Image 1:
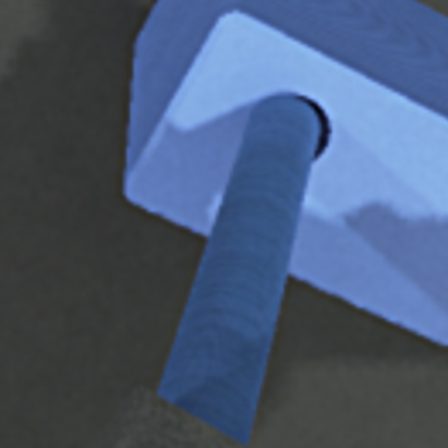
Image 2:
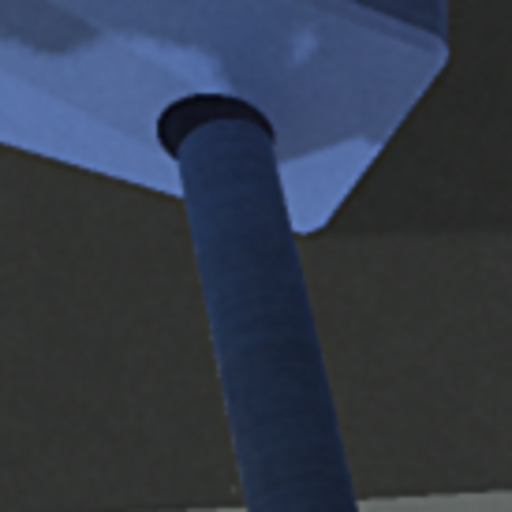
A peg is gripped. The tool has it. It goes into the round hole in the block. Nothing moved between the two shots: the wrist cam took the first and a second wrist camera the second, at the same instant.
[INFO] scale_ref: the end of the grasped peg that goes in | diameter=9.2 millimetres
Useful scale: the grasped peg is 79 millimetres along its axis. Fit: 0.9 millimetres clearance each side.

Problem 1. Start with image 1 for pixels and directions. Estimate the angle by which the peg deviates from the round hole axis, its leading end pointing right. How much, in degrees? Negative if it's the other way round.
12
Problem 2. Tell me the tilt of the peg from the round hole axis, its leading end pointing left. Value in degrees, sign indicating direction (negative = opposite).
-12
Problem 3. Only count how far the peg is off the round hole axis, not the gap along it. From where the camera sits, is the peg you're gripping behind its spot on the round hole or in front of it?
In front
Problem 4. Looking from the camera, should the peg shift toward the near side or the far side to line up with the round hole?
Far side
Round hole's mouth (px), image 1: [288, 133]
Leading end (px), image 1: [283, 127]
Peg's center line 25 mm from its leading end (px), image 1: [253, 234]
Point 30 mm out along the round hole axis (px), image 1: [309, 258]
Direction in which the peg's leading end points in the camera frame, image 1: [0.21, -0.61, 0.77]
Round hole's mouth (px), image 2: [215, 135]
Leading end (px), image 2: [225, 156]
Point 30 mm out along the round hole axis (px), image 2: [204, 421]
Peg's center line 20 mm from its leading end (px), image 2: [263, 330]
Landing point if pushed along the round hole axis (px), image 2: [225, 146]
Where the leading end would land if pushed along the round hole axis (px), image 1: [283, 123]
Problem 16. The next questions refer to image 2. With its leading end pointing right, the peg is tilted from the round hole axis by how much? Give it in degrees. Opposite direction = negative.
-11
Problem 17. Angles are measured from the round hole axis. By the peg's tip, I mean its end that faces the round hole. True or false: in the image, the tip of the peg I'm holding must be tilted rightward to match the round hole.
True
